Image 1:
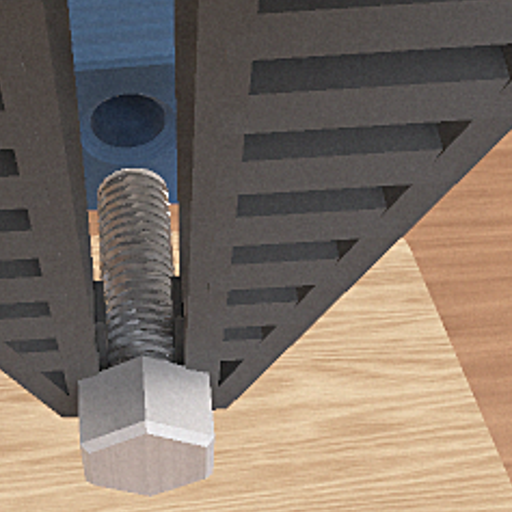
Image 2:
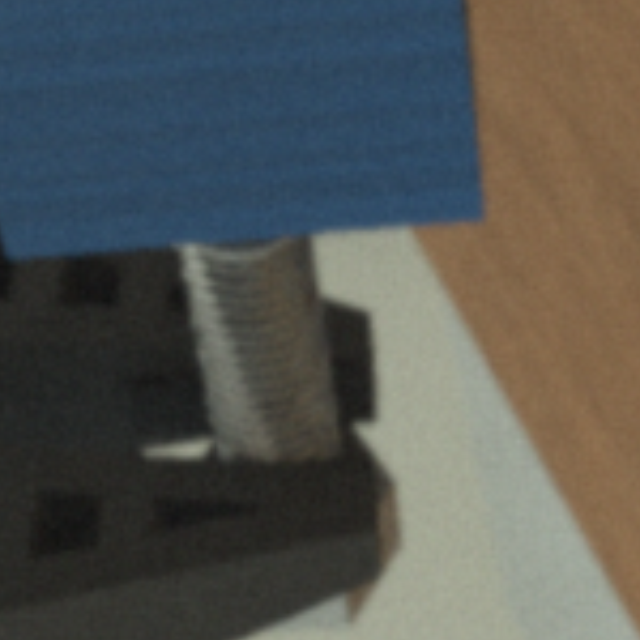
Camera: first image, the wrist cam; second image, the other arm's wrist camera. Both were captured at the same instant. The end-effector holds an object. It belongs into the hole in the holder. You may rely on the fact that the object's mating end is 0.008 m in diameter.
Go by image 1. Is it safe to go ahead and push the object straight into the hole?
Not yet. Tilt the object's back end 2° away from the camera, pivoting on its tip. Then guide it straight in.
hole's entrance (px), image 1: (128, 130)
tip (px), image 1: (132, 191)
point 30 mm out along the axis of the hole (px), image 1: (148, 352)
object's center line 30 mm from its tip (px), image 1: (146, 424)
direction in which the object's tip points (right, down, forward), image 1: [-0.04, -0.85, 0.53]
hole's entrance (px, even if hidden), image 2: (216, 95)
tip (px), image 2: (240, 205)
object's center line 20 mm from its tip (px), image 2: (274, 420)
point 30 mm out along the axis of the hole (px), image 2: (288, 439)
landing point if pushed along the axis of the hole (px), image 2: (216, 93)
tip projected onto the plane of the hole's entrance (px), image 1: (127, 131)
